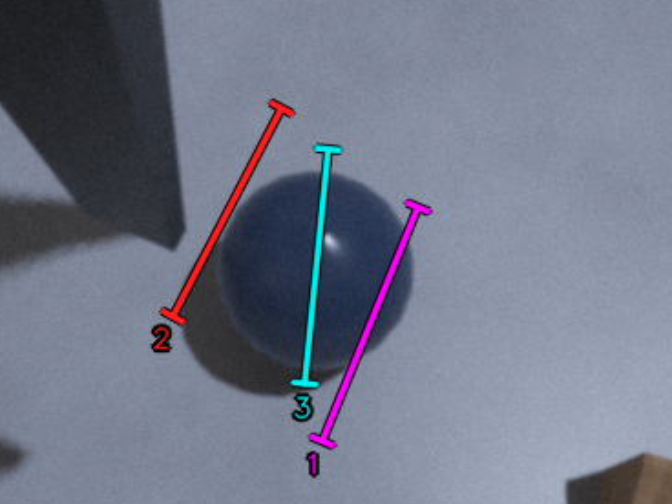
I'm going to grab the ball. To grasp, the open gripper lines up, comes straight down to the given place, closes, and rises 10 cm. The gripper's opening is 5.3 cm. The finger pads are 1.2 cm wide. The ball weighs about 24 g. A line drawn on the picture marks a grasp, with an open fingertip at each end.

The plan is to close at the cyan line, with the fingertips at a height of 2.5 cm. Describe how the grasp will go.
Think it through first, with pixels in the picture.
Open fingertips: [304, 383] and [328, 149]
Way in: clear.
The fingers overlap it by 1.7 cm from their tips.
Width at the pads: 4.0 cm
Once gripped, the pads press on it about 10° from head-on.
Weight: about 24 g
Center of mass: [314, 268], 0.0 cm horizontally from the middle of where it's gripped
The pads can hold that.
Answer: It's held firmly, and lifts cleanly.
